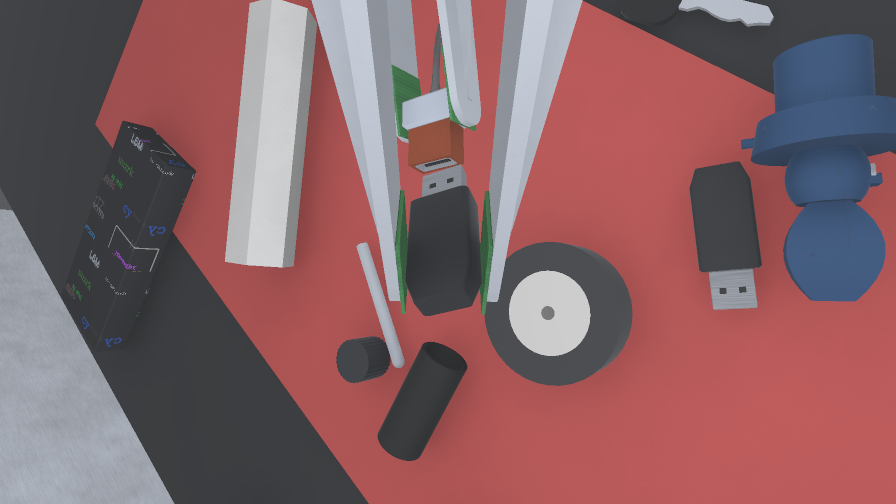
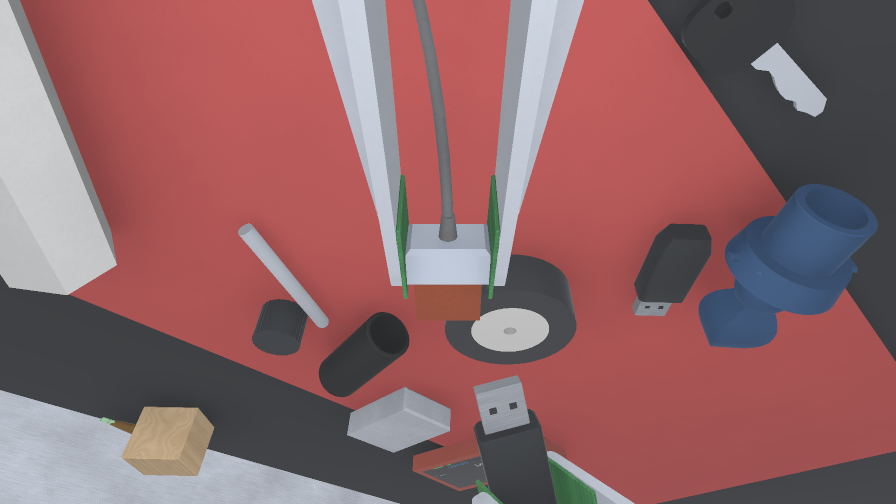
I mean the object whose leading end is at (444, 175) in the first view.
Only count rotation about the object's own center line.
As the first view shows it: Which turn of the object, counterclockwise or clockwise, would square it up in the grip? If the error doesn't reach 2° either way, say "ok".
Clockwise

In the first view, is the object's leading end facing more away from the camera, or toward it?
Away
